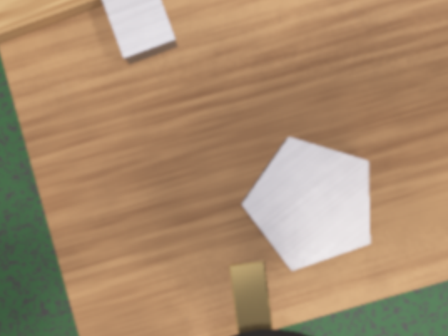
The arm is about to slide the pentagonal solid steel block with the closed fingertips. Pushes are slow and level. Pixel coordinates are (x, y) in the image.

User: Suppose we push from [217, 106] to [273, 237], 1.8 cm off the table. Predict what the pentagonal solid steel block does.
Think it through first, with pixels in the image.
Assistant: In the image, it goes mostly down.
The center of mass is at [309, 202].
The push's line passes left of the center of mass.
Pushing down, left of the center of mass, turns it counterclockwise.
Answer: It slides, and turns counterclockwise by about 40° (seen from above).
